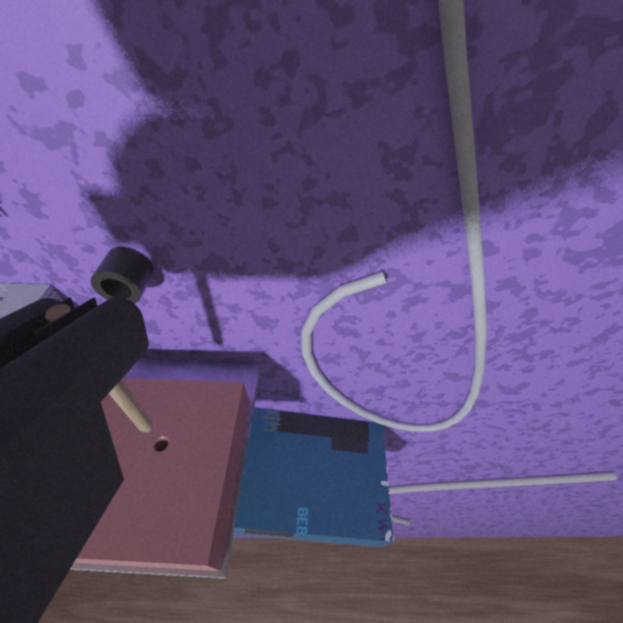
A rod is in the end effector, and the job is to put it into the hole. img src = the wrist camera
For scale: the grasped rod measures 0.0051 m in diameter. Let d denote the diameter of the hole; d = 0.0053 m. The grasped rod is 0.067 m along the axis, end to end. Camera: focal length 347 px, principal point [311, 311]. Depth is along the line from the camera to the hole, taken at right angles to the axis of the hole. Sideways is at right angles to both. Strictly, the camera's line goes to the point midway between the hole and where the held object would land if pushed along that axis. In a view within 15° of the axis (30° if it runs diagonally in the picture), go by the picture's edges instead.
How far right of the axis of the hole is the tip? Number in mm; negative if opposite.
0.6
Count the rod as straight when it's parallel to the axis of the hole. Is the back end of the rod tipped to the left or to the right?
right
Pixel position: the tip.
[148, 427]
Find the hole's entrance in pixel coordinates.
[161, 444]
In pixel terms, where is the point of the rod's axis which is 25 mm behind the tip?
[123, 396]
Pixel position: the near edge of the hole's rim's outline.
[165, 448]
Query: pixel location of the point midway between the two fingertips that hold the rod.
[91, 328]
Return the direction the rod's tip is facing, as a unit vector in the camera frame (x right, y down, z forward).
[-0.04, 0.66, 0.75]
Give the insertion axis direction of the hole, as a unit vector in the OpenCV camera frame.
[0.02, 0.66, 0.75]
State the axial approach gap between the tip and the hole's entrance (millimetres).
16.8
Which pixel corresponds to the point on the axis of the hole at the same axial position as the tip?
[145, 427]
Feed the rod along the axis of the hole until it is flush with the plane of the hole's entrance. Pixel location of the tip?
[163, 444]
